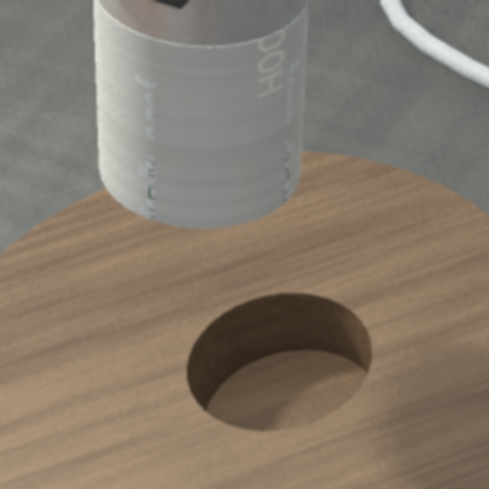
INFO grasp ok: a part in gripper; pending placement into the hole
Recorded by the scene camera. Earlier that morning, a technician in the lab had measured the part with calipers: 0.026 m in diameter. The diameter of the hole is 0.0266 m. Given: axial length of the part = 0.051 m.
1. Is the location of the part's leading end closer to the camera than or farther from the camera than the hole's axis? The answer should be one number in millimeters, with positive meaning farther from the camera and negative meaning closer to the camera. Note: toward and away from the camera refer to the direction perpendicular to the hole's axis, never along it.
+4
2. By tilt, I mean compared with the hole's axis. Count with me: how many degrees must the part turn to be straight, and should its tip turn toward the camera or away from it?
4 degrees, away from the camera.
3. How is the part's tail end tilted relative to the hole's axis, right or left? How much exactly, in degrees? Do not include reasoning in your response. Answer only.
12 degrees right
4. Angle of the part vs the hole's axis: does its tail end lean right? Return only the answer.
yes
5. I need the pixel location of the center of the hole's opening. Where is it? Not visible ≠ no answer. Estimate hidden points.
(279, 360)
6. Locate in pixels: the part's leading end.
(200, 169)
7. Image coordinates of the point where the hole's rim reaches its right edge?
(370, 338)
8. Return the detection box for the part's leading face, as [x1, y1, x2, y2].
[100, 111, 299, 230]
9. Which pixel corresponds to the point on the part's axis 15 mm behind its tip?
(201, 73)
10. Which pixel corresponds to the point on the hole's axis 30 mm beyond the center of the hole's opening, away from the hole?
(242, 206)
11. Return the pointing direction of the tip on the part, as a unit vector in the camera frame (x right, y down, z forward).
[-0.12, 0.72, 0.68]
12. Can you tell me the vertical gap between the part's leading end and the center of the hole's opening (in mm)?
34
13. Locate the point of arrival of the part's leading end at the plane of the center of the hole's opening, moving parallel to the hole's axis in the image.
(246, 346)
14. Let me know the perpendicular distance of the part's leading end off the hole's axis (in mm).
6
